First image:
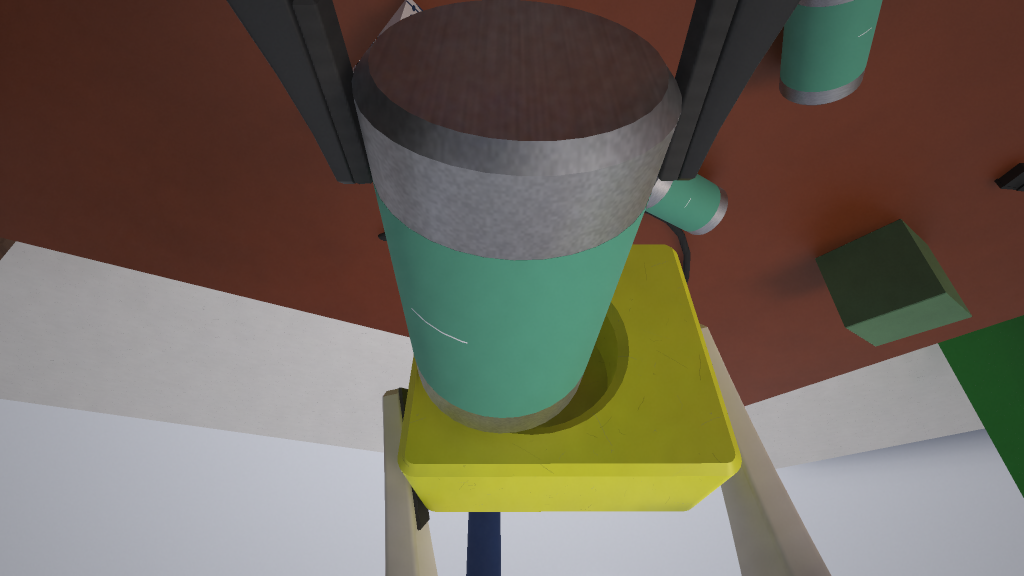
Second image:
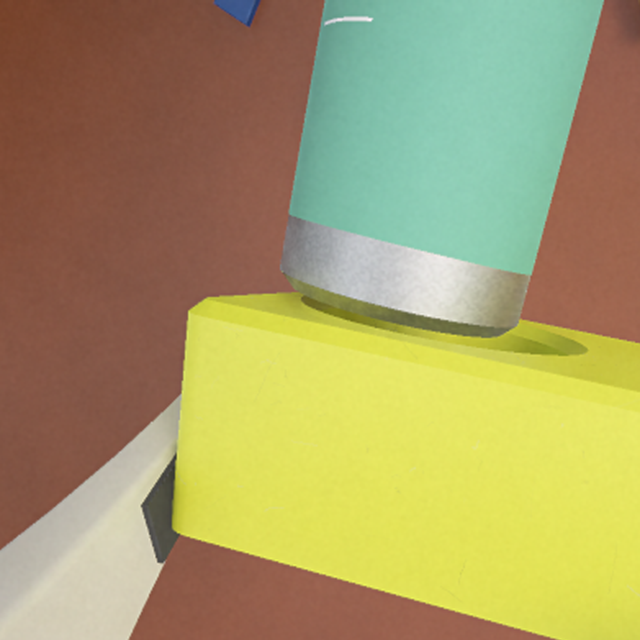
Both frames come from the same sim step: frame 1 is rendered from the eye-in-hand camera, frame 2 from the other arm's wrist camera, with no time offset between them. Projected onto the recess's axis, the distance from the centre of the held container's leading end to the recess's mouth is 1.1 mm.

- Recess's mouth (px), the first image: [529, 337]
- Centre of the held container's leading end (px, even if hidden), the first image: [501, 356]
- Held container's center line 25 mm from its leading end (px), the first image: [505, 282]
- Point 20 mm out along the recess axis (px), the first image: [531, 280]
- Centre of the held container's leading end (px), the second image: [399, 308]
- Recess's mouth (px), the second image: [447, 321]
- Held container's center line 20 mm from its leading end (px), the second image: [430, 167]
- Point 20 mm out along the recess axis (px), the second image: [470, 186]
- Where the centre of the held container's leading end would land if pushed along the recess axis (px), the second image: [398, 315]
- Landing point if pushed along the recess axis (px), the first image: [501, 359]
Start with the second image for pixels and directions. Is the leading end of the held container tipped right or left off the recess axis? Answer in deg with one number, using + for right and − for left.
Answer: -3
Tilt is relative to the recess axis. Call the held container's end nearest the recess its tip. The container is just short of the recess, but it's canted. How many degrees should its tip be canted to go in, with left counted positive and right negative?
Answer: -3°
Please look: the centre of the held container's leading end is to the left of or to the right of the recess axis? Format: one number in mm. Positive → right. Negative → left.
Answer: -7
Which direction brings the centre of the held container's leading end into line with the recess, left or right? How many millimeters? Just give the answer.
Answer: Right, 7 mm
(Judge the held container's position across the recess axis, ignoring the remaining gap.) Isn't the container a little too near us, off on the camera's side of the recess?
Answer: Yes
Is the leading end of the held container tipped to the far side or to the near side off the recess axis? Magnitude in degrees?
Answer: Far side, 1 degree
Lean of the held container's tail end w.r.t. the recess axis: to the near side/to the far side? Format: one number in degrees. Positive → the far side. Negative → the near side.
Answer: -1
